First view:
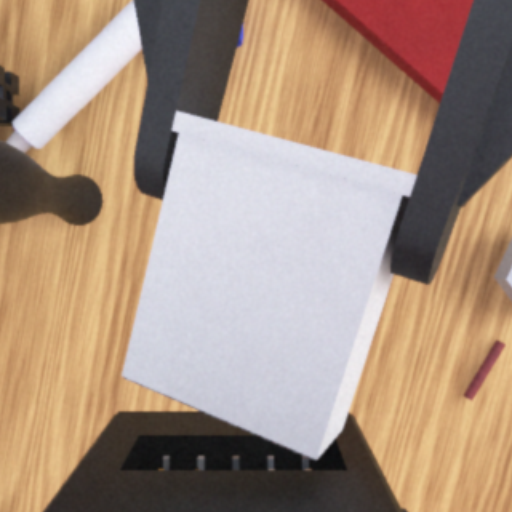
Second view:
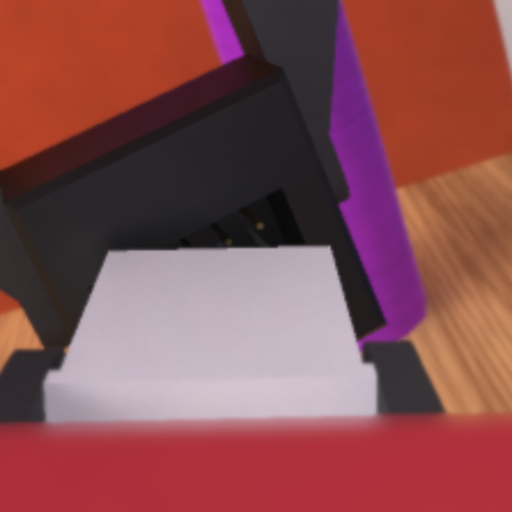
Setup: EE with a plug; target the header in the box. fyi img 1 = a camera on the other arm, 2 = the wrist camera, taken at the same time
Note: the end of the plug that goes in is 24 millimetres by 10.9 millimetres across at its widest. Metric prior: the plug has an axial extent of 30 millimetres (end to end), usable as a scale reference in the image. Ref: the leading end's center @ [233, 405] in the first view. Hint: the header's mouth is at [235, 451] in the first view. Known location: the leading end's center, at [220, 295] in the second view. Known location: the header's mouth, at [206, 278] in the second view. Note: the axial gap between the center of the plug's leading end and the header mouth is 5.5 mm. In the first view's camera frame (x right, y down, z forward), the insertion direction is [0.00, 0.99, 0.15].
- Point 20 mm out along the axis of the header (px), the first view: [234, 280]
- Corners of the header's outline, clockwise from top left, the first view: [138, 435], [334, 435], [347, 470], [119, 470]
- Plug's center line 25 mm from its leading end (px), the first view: [293, 193]
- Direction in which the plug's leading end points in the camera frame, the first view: [-0.26, 0.94, 0.23]
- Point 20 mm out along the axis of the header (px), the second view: [258, 351]
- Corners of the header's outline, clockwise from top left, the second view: [88, 286], [282, 187], [317, 271], [129, 372]
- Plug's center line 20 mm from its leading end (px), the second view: [215, 386]
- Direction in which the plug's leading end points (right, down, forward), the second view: [0.00, -0.14, 0.99]
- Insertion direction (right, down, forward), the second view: [-0.28, -0.11, 0.95]
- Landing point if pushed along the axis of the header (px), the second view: [208, 278]
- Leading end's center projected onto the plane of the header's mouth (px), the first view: [233, 451]
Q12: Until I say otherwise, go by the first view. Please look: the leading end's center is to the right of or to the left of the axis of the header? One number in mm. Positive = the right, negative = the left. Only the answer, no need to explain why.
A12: -0.2
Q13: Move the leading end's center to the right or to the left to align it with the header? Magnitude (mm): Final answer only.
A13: Right, 0.2 mm
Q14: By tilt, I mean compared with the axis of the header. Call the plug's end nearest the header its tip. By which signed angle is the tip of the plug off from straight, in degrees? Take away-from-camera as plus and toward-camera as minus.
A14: +5.8°
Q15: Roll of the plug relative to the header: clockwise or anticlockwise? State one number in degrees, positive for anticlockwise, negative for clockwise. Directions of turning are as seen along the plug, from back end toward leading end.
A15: -21.5
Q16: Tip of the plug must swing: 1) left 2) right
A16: 2
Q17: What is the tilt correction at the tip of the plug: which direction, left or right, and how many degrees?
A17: Right, 15.2°
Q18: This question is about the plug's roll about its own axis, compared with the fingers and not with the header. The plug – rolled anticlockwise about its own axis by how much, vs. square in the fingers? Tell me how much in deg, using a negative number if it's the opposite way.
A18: 0.0
